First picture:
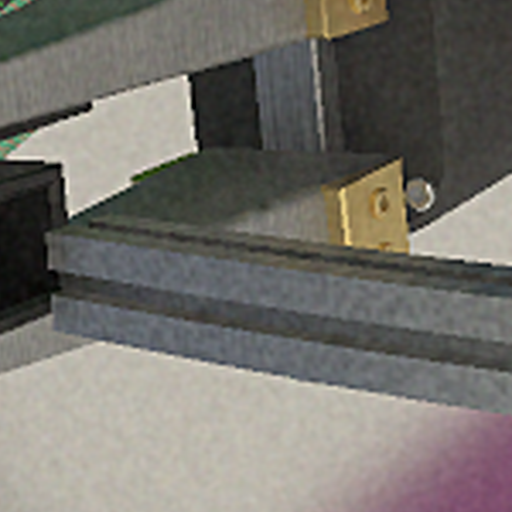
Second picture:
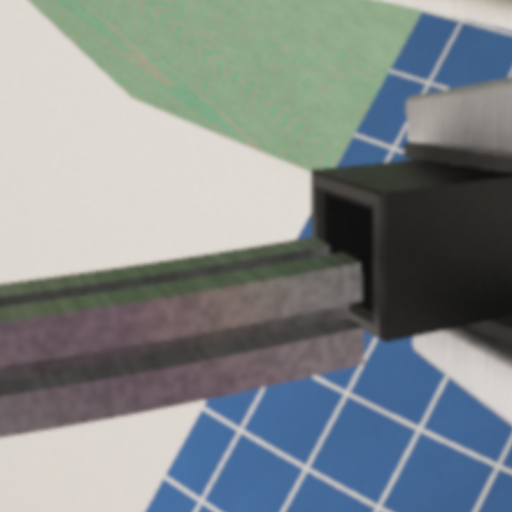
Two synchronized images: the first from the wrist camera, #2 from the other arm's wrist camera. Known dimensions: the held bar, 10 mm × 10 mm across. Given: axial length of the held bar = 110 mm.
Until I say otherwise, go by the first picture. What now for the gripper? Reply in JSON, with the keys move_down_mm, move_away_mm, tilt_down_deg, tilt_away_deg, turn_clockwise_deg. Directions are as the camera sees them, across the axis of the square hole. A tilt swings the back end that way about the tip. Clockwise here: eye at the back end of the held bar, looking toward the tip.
{"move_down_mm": -1.6, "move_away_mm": -5.4, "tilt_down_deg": -3, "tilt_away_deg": 1, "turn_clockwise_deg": -2}

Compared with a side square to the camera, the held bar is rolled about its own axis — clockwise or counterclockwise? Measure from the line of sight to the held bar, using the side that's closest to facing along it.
counterclockwise
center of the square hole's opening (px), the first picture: (25, 249)
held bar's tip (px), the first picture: (82, 271)
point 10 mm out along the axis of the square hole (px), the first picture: (99, 256)
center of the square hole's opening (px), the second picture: (343, 252)
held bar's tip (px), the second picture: (337, 298)
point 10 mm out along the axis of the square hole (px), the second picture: (252, 264)
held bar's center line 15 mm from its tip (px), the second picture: (188, 327)
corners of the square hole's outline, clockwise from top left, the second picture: (318, 193), (369, 211), (370, 315), (319, 289)
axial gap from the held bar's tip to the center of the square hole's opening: 3.2 mm
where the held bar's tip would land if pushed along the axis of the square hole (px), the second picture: (367, 293)
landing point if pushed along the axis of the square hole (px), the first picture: (59, 269)

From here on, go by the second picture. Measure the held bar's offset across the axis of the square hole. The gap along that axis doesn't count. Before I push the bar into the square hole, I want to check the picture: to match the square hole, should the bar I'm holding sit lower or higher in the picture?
higher

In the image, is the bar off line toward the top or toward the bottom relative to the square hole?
Toward the bottom
